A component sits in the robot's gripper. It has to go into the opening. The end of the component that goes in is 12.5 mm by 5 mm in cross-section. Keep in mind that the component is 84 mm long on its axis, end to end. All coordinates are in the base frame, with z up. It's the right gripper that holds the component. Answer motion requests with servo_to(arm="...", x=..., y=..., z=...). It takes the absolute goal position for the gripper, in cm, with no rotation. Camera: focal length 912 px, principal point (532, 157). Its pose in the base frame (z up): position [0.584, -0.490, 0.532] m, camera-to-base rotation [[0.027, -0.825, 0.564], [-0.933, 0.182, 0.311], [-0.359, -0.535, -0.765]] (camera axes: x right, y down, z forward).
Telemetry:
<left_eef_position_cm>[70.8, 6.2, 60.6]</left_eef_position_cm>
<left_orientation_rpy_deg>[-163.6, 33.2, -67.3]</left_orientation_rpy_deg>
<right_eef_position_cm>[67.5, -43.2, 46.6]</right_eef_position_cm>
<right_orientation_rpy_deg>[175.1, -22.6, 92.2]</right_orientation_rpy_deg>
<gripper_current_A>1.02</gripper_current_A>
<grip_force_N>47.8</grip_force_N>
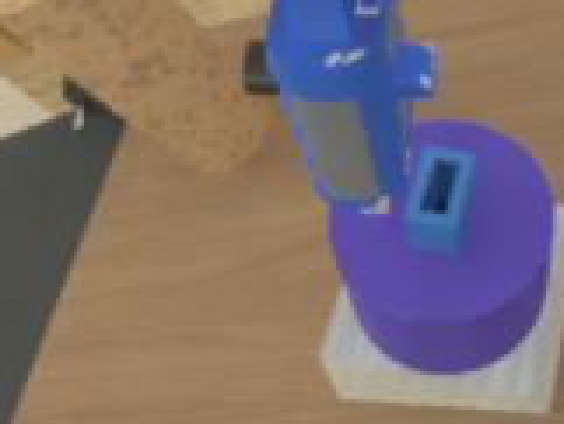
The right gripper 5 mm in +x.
servo_to(arm="right", x=68.0, y=-43.2, z=46.6)
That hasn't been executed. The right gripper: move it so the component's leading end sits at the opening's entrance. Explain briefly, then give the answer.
Now at [67.5, -43.2, 46.6]
Move by [1.5, 0.0, -2.4]
x: 67.5 + 1.5 = 69.0
y: -43.2 + 0.0 = -43.2
z: 46.6 - 2.4 = 44.2
So: servo_to(arm="right", x=69.0, y=-43.2, z=44.2)
